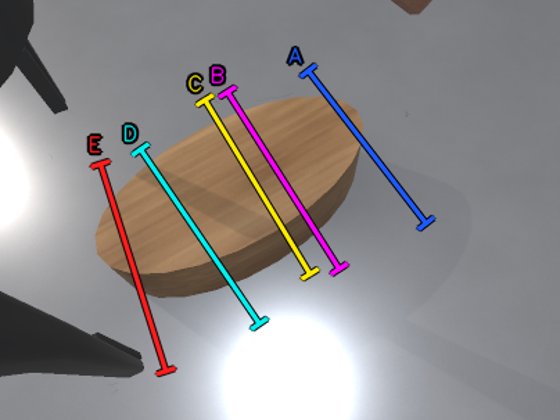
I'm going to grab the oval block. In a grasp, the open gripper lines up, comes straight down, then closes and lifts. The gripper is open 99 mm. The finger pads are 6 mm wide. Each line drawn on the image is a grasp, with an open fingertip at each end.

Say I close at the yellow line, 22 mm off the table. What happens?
It's held firmly, and lifts cleanly.
